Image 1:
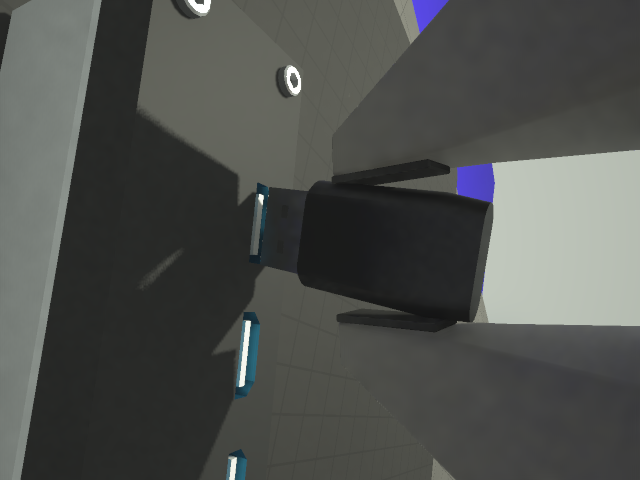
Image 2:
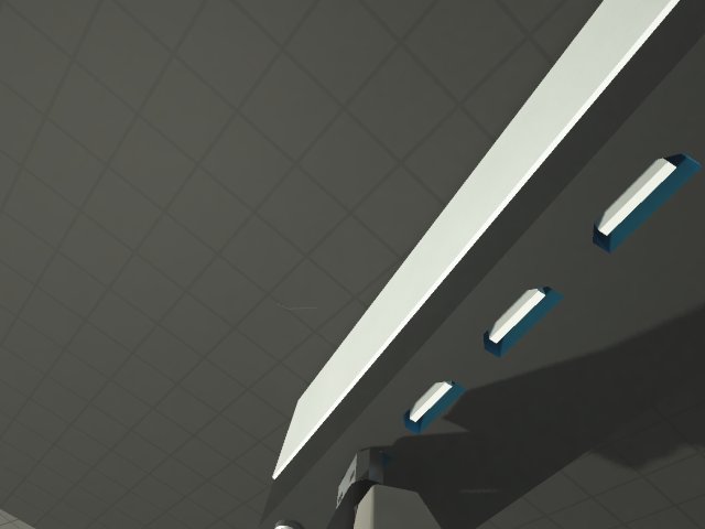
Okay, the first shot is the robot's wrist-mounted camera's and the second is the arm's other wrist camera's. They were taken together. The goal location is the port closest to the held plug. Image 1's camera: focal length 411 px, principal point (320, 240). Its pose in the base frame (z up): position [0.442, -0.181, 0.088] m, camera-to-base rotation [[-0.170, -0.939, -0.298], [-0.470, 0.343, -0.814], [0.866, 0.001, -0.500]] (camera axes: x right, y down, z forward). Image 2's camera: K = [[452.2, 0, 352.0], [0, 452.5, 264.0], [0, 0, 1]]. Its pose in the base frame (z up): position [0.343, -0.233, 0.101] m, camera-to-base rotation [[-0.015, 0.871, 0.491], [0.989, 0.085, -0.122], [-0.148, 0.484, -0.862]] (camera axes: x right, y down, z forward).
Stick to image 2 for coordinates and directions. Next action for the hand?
Swing the held plug's back end 4° left and 8° to the far side, pivoting on its tip. Turn it 9° clockwise, as seen from its back end. Move the held plug 1 mm right and 1 mm to the far side. Then push it straight in.
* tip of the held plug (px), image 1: (271, 226)
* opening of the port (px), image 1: (261, 224)
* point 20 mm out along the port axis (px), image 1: (362, 222)
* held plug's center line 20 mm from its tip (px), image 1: (370, 243)
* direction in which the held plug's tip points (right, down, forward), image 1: [-0.84, -0.15, 0.52]
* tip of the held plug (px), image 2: (358, 473)
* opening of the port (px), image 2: (364, 470)
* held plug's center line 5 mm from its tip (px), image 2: (356, 494)
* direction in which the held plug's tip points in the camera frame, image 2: [0.06, -0.37, 0.93]
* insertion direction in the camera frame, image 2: [0.15, -0.48, 0.86]
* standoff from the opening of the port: 1 mm
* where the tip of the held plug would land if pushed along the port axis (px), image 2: (359, 467)
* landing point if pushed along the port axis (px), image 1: (266, 226)
